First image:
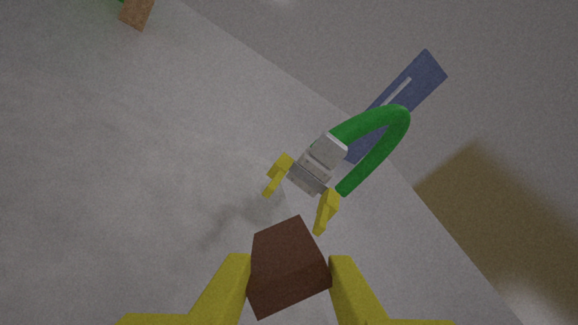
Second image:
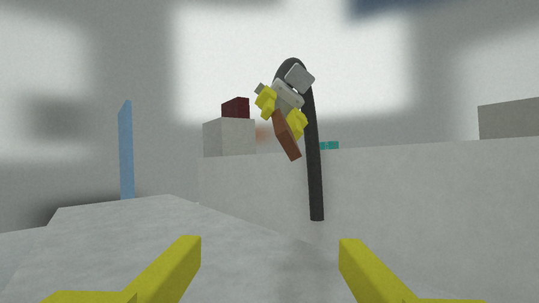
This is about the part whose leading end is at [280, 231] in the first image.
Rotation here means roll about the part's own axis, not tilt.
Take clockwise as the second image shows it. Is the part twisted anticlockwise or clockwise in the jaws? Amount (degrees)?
Clockwise, 23 degrees
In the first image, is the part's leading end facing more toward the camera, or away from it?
Away
